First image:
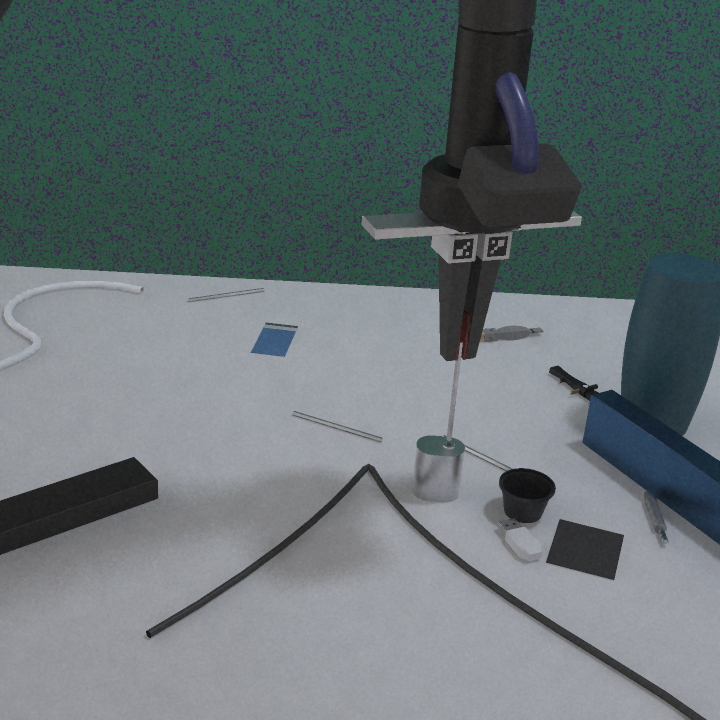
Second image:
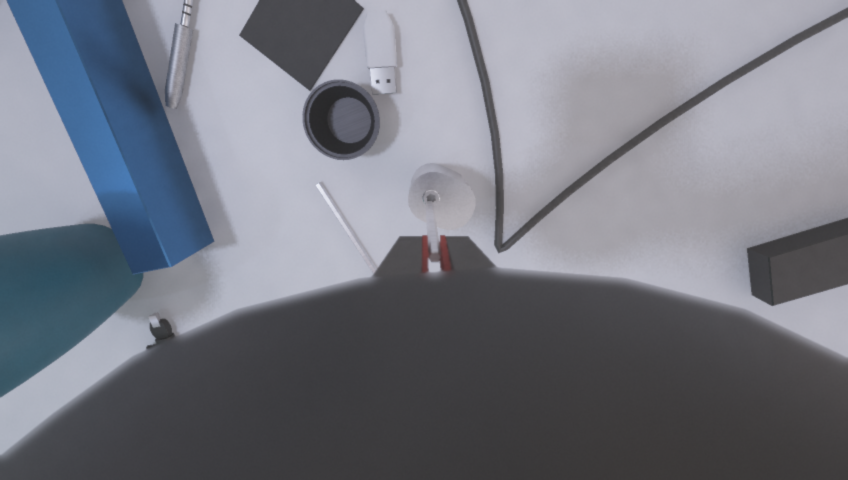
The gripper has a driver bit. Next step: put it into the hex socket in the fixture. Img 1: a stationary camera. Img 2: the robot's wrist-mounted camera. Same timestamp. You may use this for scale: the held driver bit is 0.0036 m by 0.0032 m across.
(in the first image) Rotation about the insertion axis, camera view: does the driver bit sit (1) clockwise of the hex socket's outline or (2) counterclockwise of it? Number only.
2
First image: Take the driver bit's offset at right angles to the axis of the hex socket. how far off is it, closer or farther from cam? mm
farther, 2.4 mm
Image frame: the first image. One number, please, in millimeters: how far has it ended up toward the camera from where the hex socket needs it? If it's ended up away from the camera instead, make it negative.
-2.4 mm
